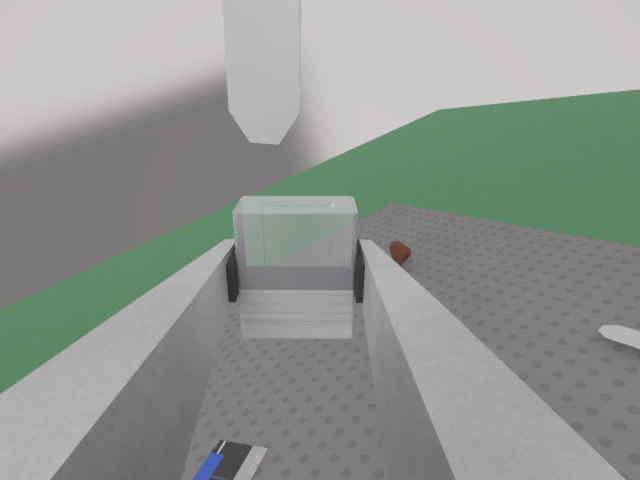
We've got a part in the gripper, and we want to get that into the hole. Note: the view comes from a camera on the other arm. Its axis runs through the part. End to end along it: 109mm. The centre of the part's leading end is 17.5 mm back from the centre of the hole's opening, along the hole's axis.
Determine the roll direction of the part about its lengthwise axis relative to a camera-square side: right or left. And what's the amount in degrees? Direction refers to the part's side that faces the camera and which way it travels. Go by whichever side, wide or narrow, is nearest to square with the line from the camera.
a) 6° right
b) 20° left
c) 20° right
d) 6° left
b
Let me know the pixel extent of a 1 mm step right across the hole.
3.5
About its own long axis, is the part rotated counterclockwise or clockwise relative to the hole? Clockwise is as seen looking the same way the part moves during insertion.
Clockwise
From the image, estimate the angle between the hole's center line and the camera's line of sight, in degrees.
73
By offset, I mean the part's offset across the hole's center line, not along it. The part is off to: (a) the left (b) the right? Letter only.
a
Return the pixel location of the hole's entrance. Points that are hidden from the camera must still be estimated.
(296,203)
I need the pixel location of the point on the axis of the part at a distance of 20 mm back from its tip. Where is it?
(262,61)
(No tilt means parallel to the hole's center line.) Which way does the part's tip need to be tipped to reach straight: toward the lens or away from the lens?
Toward the lens, by 2°.
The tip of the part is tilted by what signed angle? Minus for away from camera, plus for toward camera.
-2°
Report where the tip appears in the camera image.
(264,143)
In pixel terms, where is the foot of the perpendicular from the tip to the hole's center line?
(295,141)
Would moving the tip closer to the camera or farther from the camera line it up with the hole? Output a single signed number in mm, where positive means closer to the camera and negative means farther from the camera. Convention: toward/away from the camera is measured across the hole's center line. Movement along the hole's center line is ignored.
-2
